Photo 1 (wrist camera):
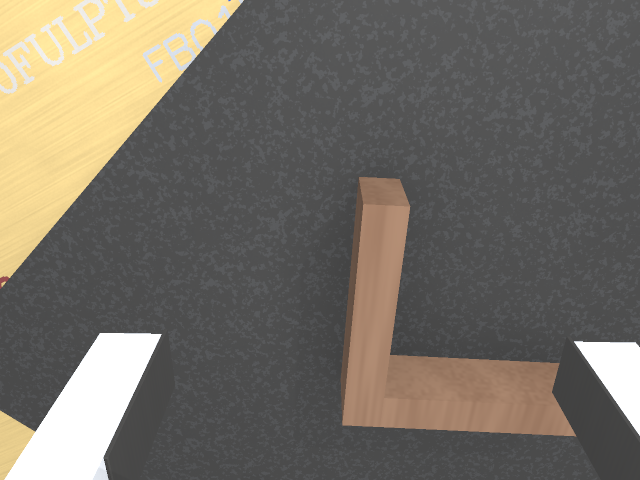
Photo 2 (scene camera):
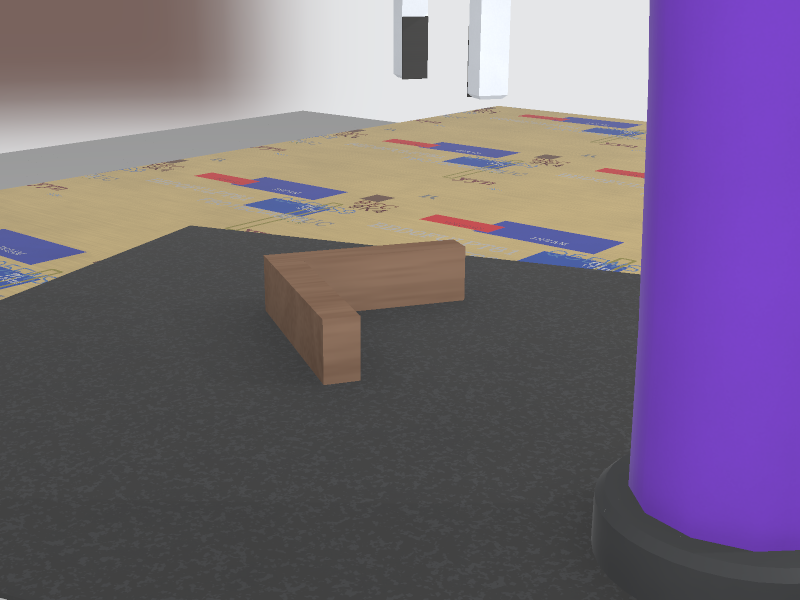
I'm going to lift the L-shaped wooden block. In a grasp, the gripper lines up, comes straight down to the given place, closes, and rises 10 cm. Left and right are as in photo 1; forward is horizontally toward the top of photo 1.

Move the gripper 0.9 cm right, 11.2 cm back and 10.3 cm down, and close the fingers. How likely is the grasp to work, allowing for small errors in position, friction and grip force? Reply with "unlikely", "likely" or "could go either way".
unlikely
